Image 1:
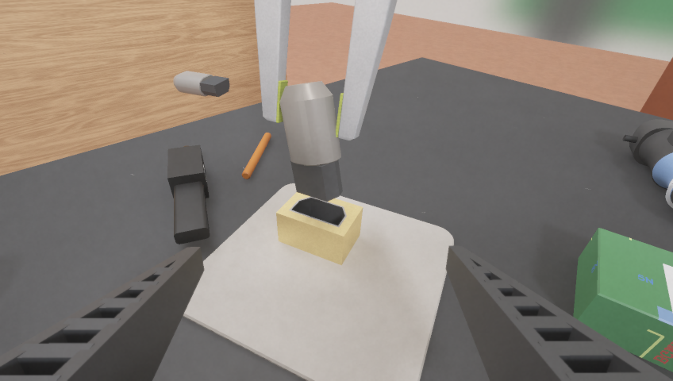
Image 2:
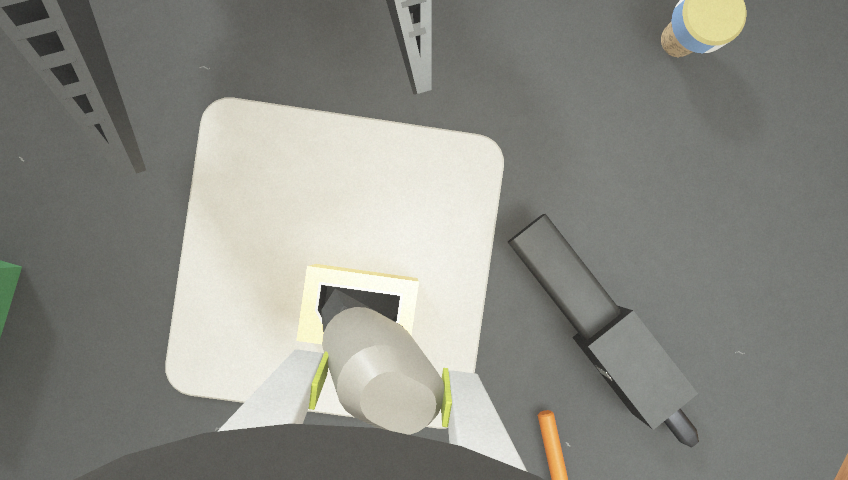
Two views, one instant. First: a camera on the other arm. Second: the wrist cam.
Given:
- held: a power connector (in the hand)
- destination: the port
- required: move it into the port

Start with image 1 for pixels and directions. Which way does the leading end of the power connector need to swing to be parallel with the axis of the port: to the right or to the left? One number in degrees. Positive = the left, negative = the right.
+10
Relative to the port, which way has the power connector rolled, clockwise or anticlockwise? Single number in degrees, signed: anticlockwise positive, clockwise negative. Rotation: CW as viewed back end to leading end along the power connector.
-24
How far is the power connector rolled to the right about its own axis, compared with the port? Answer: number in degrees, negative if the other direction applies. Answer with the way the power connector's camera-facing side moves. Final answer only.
-24
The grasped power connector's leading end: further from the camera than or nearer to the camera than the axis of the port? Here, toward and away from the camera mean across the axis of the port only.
Further
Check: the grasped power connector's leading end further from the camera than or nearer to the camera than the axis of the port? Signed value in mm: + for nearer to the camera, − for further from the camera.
-3.1
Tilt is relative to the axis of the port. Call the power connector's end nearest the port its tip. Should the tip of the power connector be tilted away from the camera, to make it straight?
Yes
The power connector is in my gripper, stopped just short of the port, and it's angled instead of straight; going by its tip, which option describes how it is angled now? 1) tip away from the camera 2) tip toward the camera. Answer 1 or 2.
2
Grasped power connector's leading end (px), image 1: (321, 192)
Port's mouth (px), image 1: (320, 209)
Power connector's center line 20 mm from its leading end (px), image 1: (314, 151)
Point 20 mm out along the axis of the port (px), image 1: (321, 174)
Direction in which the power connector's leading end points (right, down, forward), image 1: [0.14, 0.93, 0.33]
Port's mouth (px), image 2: (357, 311)
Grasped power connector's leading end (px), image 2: (358, 324)
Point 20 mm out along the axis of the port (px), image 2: (352, 319)
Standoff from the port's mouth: 7.8 mm
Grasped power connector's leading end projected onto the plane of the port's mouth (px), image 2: (360, 321)
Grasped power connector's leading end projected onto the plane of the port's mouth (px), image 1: (321, 205)
